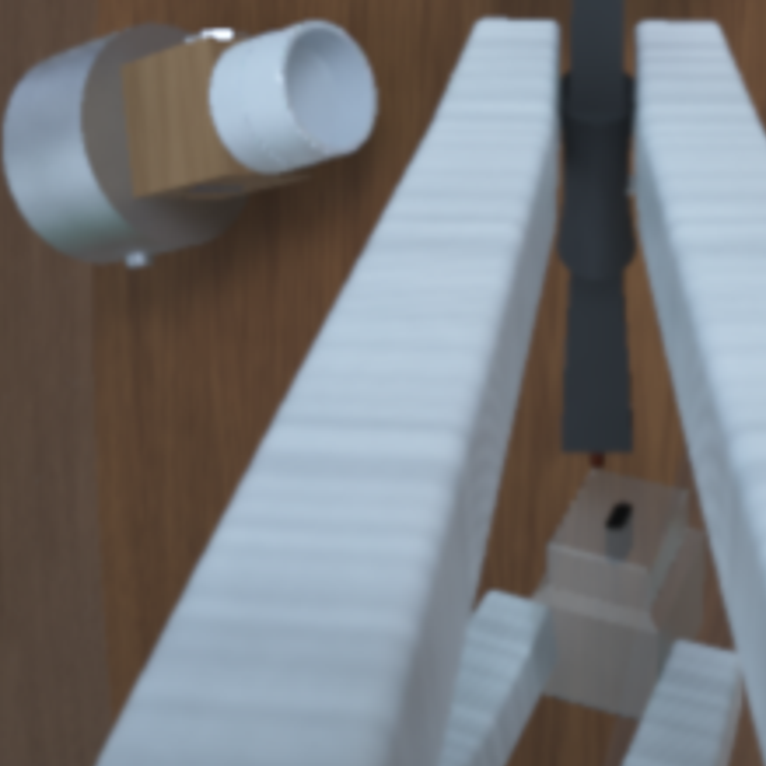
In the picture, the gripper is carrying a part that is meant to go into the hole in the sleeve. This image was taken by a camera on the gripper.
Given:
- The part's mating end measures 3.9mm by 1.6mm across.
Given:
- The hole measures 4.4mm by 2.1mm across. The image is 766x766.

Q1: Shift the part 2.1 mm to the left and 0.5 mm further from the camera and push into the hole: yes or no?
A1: No. That move goes the wrong way. Turn the part 21 degrees clockwise, as seen from its rear end. Move the part 2.1 mm to the right and 0.5 mm further from the camera. Then guide it straight in.
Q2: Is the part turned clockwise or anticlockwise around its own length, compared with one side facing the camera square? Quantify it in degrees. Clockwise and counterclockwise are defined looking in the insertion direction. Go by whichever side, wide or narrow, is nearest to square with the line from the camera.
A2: Hard to tell from this view: somewhere between 8 degrees clockwise and 24 degrees anticlockwise. I'd look again from closer, or from another side.
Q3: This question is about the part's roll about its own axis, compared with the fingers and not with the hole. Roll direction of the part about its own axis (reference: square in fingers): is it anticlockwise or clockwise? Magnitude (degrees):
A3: Hard to tell from this view: somewhere between 15 degrees clockwise and 16 degrees anticlockwise. I'd look again from closer, or from another side.
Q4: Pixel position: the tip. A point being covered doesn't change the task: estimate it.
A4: (597, 456)
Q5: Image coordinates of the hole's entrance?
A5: (619, 516)
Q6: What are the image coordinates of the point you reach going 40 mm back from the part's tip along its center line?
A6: (596, 97)
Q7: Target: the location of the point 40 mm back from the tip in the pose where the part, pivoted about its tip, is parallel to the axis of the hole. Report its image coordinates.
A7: (592, 100)
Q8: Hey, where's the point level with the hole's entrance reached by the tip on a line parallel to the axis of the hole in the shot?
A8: (599, 519)
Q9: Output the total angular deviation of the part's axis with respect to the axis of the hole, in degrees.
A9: 1 degree
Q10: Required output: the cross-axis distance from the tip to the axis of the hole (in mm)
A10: 2.1 mm
